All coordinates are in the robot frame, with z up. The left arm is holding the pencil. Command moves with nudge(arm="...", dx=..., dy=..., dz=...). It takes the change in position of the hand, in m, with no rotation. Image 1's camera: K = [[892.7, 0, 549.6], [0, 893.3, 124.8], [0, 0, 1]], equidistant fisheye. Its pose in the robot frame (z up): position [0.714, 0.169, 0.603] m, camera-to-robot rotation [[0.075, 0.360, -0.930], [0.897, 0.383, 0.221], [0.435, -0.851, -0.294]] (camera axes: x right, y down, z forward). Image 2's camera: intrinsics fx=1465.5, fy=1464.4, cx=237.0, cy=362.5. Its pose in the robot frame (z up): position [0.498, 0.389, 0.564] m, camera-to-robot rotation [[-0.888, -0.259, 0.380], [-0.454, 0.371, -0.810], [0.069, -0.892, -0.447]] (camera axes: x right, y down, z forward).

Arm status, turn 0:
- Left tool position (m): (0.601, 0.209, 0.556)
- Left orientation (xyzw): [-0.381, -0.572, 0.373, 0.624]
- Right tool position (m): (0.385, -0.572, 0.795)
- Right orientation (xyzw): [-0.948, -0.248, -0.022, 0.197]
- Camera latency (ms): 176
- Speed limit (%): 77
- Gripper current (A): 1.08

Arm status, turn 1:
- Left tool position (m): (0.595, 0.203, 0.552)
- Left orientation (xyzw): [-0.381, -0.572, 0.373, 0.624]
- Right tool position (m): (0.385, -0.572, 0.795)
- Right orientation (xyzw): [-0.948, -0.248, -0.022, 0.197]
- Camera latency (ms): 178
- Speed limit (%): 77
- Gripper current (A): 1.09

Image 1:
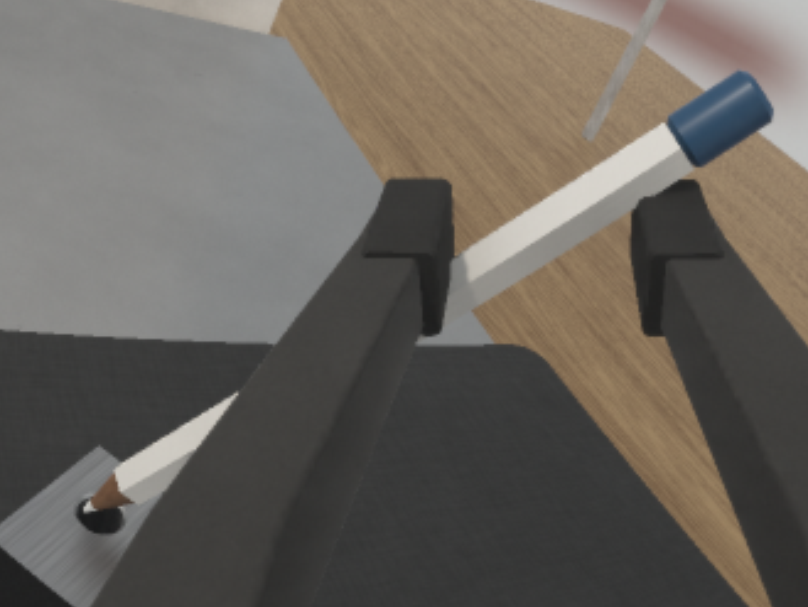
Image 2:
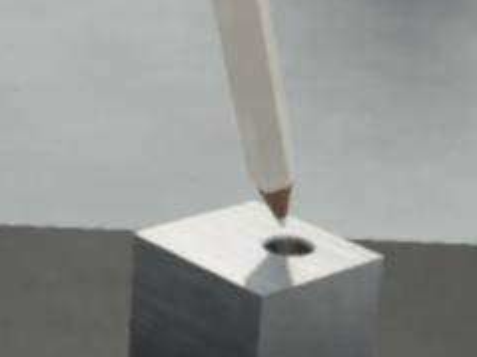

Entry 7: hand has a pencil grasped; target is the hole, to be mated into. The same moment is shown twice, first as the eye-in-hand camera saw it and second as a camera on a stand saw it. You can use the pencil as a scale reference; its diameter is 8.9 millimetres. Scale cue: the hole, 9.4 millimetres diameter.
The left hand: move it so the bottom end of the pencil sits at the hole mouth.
nudge(arm="left", dx=-0.003, dy=0.003, dz=-0.002)

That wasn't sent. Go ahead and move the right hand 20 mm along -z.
nudge(arm="right", dx=0.000, dy=0.000, dz=-0.020)

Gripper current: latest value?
1.09 A
